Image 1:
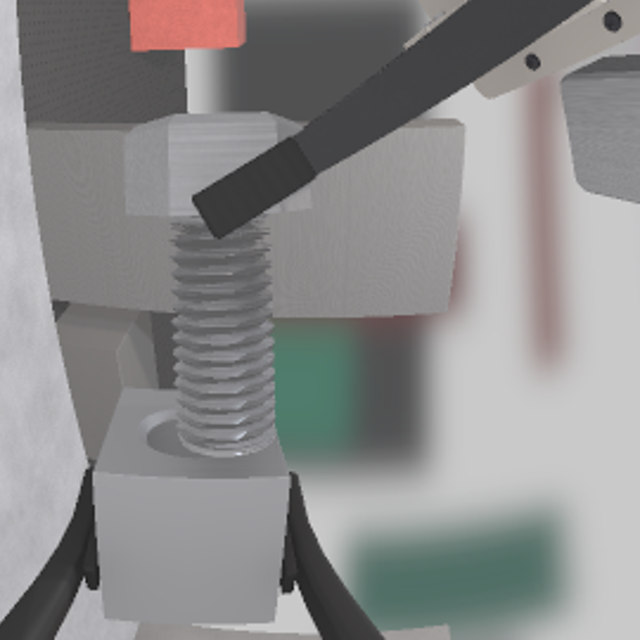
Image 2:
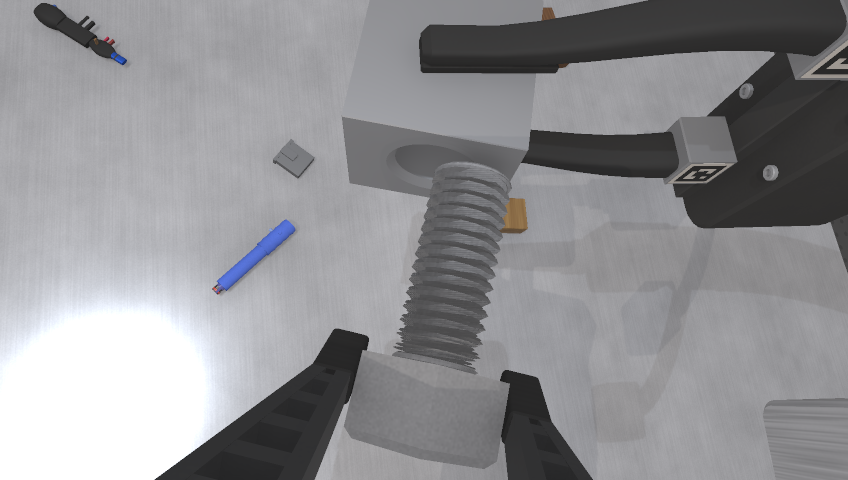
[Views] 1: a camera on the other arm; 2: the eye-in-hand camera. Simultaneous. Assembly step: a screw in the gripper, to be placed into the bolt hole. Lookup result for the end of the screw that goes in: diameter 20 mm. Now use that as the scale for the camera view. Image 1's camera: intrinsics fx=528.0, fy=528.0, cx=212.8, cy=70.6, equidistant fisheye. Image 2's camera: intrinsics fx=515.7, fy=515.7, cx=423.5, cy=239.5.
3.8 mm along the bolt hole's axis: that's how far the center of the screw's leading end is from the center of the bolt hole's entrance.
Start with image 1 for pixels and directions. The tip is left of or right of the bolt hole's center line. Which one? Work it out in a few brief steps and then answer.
Tip at [226, 437], bolt hole at [194, 430]
Gap along the axis ≈ 3.8 mm
Pushed straight in, it lands at [226, 452]
Its miss has a component of 32.5 px right
Scale that way ≈ 4.8 px/mm
Offset = 32.5 / 4.8 = 6.8 mm
Final answer: Right

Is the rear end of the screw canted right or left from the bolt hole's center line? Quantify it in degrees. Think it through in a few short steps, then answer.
Tip at [226, 437]
50 mm back along its center line: [218, 196]
If it were straight, that would be at [234, 197]
The difference has a component of 15.1 px left
At about 5.29 px/mm, that's 15.1 / 5.29 = 2.9 mm
Its rear end leans asin(2.9 / 50) = 3° that way, so its tip points right
Final answer: Left, 3 degrees

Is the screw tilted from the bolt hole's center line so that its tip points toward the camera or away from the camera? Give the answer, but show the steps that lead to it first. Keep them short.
If it were straight, the screw would be seen about 61° from end-on
It's seen about 64° from end-on
Its rear end leans 64 - 61 = 3° away from the camera, so its tip points toward the camera
Final answer: Toward

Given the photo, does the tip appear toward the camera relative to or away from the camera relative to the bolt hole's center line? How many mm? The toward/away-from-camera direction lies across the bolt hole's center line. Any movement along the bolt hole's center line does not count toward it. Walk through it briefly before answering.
Image 1: tip at [226, 437], bolt hole at [194, 430]
Image 2: tip at [472, 178], bolt hole at [432, 169]
Let g be the gap along the axis, d the offset away from image 1's camera, and s the offset to the right in image 1
s ≈ 6.8 mm
In image 1 it looks -1.4 mm out along the axis: 0.88 g + 0.47 d - 0.01 s = -1.4
In image 2 it looks 10.2 mm across the axis (right is positive): -1.0 d + 0.06 s = 10.2
Solving: g = 3.7 mm, d = -9.8 mm
Final answer: Toward, 9.8 mm
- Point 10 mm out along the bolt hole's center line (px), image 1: [195, 391]
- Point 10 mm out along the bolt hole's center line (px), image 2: [427, 203]
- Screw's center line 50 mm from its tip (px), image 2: [430, 382]
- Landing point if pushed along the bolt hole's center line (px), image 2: [474, 164]
